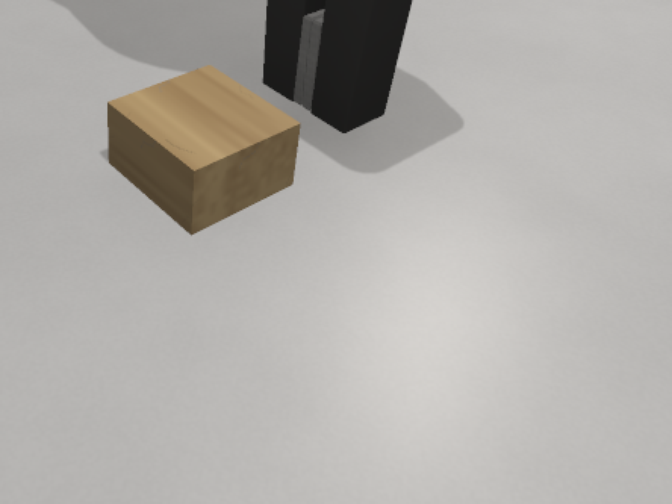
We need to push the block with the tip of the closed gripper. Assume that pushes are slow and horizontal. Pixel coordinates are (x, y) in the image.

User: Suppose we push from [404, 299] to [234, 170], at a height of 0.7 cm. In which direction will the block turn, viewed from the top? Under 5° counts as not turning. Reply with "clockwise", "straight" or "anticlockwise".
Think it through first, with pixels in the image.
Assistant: In the image, it goes mostly left.
The center of mass is at [201, 143].
The push's line passes through the center of mass.
Pushing left, through the center of mass, slides it with almost no turn.
Answer: straight
